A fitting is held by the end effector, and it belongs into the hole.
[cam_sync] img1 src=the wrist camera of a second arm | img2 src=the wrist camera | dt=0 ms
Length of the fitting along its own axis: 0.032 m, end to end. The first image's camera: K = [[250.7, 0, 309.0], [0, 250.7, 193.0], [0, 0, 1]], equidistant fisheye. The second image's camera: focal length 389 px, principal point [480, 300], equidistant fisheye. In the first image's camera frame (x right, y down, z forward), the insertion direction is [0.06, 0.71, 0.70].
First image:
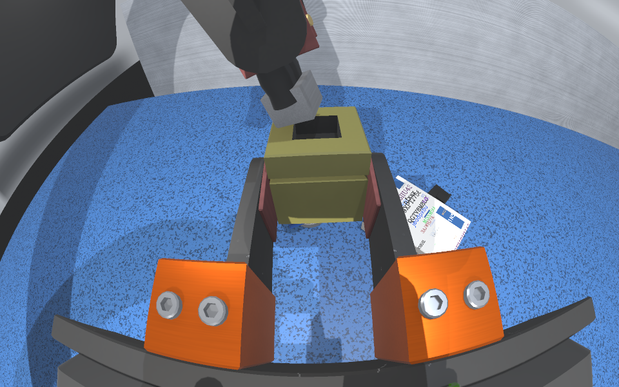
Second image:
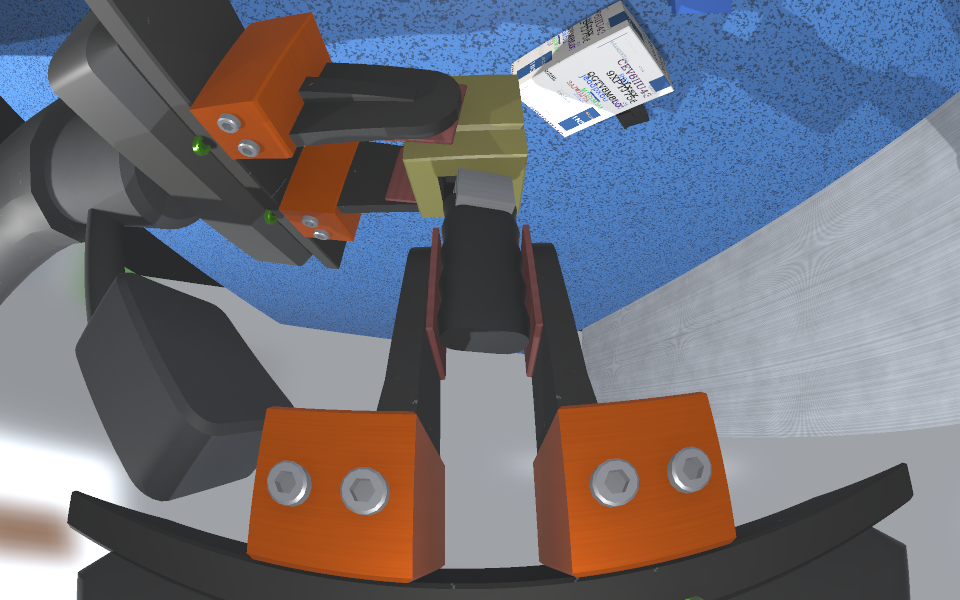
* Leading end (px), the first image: [300, 113]
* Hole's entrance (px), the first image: [316, 126]
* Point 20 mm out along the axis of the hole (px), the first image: [312, 43]
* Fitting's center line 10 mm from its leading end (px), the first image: [282, 77]
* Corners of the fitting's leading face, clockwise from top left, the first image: [289, 108], [322, 99], [314, 119], [278, 128]
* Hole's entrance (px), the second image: [467, 190]
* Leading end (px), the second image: [479, 191]
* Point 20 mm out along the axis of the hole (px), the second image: [470, 284]
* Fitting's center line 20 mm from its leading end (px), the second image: [482, 272]
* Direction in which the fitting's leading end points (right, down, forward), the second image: [-0.02, -0.81, 0.58]
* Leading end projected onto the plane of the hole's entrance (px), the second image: [479, 180]
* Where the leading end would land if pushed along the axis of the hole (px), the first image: [301, 122]
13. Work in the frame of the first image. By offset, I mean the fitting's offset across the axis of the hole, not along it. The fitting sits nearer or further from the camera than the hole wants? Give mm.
Further, 2 mm.
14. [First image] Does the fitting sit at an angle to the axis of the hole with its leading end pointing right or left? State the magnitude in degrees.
20° right
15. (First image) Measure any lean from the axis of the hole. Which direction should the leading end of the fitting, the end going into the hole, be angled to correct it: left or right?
left
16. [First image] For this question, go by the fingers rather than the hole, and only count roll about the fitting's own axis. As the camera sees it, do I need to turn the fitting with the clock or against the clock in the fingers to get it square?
against
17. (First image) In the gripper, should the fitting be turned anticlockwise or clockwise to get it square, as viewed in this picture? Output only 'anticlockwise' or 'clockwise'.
anticlockwise
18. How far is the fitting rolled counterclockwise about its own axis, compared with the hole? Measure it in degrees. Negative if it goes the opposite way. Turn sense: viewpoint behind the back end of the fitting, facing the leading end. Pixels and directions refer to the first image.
-14
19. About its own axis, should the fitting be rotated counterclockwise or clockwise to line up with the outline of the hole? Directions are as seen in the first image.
Counterclockwise
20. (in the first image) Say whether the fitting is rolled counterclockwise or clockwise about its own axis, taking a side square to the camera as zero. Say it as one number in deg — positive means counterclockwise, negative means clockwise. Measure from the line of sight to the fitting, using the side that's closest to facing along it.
-27
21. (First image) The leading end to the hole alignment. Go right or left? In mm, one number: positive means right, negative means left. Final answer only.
4
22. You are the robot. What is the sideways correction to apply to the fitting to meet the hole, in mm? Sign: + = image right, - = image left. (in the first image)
+4 mm
